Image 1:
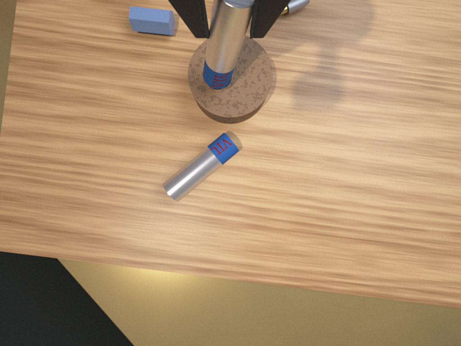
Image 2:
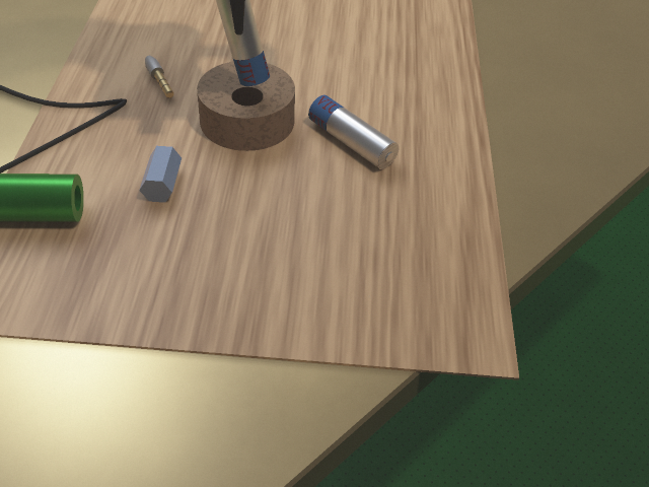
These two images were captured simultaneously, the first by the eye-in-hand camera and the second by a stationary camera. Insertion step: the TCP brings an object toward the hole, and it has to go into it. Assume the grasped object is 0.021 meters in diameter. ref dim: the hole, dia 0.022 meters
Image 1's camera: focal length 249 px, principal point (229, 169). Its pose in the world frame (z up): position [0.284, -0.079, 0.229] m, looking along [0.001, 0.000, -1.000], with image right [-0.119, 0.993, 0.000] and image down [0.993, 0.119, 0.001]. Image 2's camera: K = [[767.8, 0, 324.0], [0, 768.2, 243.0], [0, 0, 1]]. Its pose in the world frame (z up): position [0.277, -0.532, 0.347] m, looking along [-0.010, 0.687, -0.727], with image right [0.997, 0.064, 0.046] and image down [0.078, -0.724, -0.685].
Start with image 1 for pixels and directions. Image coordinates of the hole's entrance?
(218, 76)
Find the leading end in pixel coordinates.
(216, 76)
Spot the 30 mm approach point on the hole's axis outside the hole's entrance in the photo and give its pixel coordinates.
(216, 59)
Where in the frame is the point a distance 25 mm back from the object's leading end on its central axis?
(222, 53)
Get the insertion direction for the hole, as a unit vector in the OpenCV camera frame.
[0.00, 0.00, 1.00]
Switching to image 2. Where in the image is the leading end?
(255, 79)
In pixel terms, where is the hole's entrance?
(247, 96)
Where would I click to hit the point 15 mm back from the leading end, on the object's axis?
(249, 58)
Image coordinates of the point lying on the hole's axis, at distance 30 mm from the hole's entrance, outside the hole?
(246, 58)
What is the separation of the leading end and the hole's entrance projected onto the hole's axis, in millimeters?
14
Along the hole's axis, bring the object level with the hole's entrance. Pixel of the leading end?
(255, 96)
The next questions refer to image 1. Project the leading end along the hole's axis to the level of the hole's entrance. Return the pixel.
(217, 83)
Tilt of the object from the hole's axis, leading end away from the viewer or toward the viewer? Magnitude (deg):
13 degrees toward
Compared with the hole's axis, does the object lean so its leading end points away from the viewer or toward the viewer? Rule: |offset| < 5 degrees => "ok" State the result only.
toward
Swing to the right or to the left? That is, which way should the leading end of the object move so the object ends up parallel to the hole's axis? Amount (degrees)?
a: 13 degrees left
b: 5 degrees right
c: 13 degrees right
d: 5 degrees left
c
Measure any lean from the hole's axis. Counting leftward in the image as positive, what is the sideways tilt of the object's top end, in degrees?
-13°
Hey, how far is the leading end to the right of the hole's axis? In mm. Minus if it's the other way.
-1
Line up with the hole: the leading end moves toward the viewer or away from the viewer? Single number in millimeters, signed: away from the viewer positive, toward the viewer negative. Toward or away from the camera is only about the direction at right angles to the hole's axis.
5
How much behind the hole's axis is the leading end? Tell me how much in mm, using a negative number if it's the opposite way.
-5
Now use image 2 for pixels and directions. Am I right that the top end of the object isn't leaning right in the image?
Yes
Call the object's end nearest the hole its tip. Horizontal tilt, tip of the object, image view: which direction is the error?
Right
